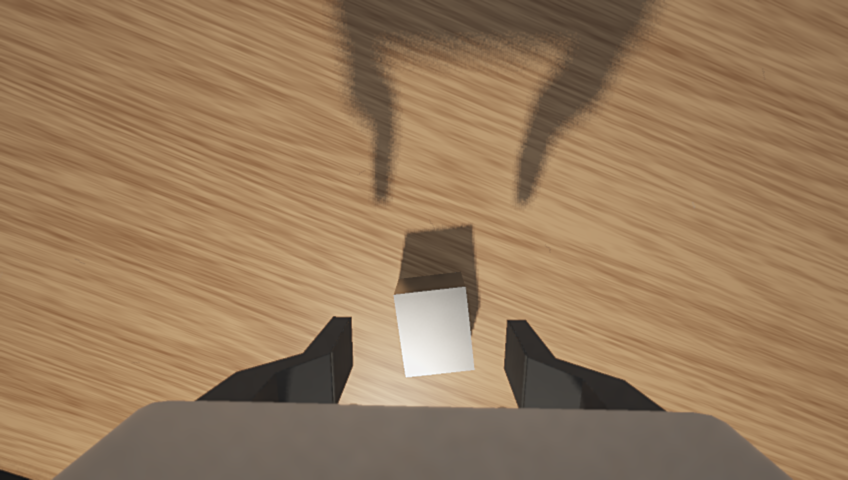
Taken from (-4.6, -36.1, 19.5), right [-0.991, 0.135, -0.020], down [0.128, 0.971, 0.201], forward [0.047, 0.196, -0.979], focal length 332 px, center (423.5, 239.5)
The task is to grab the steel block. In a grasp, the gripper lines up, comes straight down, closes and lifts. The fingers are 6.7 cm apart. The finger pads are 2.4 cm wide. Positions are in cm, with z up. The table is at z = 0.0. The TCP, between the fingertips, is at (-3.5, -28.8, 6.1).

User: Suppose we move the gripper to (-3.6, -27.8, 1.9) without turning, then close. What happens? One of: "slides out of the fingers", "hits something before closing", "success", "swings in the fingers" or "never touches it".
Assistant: success

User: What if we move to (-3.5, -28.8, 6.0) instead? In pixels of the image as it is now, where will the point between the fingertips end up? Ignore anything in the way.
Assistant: (428, 341)

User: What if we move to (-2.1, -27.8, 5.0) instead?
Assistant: (403, 354)

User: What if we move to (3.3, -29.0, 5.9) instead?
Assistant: (279, 354)
